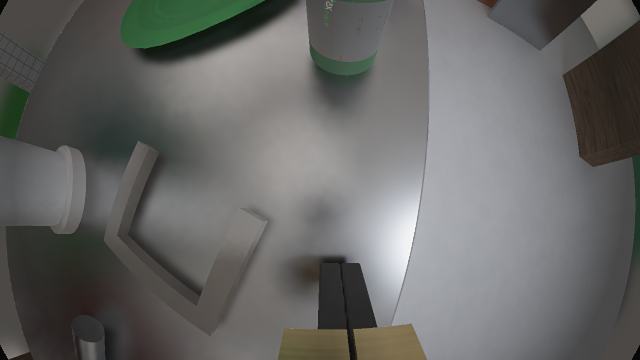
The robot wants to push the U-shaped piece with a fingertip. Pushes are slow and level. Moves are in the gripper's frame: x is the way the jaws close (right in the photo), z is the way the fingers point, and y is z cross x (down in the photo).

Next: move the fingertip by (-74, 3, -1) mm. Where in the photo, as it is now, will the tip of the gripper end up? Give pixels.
(210, 267)

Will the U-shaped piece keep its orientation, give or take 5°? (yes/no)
yes
